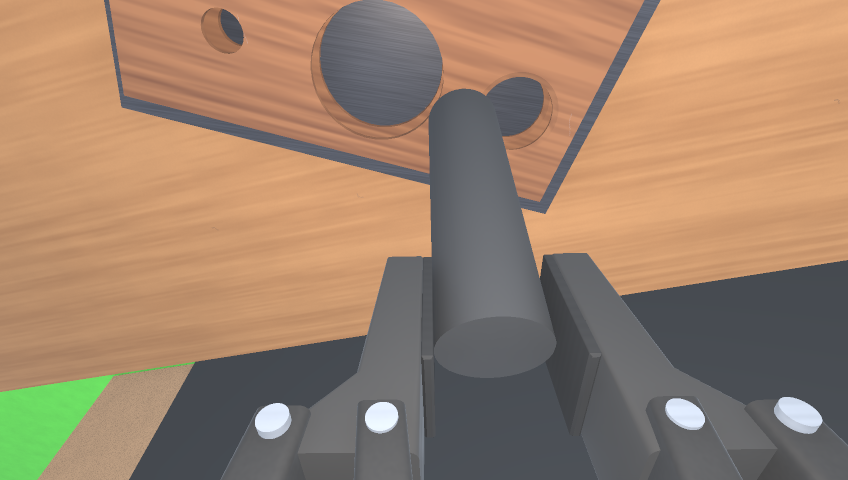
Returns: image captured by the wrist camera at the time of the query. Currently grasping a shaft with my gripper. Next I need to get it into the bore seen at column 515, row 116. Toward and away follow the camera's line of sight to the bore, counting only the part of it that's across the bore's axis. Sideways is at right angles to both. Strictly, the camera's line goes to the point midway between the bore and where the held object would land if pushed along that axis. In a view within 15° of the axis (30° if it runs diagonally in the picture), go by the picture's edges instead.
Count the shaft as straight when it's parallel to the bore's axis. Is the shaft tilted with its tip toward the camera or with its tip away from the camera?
It's tilted 9° with its tip toward the camera.

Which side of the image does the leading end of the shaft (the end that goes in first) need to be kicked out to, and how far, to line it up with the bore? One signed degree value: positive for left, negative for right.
4°

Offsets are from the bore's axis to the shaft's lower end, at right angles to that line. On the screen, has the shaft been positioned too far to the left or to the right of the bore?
It has been positioned too far to the left.

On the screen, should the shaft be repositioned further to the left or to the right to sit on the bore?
It should be repositioned further to the right.

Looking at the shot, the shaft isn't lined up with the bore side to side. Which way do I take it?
Right
